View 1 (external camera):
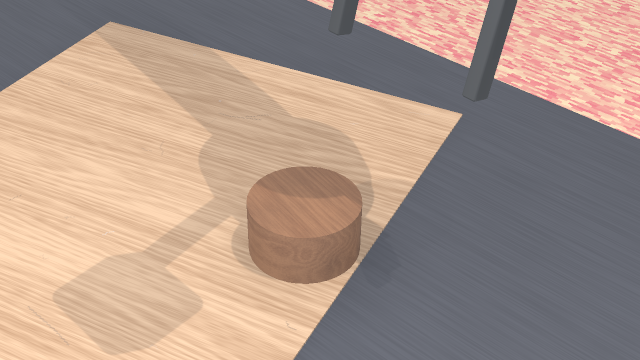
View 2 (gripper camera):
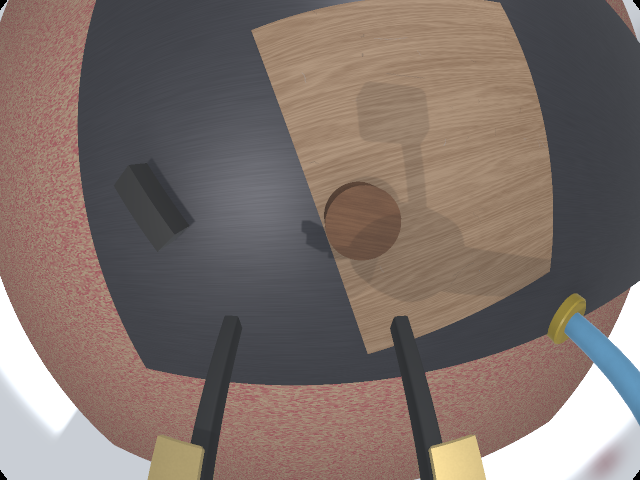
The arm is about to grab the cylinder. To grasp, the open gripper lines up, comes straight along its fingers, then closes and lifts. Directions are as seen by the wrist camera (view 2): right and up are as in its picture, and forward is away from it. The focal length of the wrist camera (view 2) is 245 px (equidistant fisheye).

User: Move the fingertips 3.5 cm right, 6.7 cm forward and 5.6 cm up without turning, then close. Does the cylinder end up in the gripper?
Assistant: Yes

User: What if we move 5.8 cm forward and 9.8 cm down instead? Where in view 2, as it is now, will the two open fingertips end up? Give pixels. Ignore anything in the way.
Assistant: (275, 410) and (360, 410)

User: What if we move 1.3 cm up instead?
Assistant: (239, 293) and (392, 294)

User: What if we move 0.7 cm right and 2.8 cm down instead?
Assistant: (261, 376) and (401, 373)

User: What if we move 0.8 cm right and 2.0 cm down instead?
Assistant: (261, 361) and (404, 358)

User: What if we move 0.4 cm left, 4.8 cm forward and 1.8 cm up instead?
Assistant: (256, 270) and (364, 270)

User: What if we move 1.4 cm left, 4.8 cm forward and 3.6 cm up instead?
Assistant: (242, 240) and (349, 241)

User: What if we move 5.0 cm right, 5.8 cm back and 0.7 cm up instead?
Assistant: (393, 384) and (574, 332)

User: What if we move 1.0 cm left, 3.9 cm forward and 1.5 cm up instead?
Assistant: (244, 276) and (358, 277)
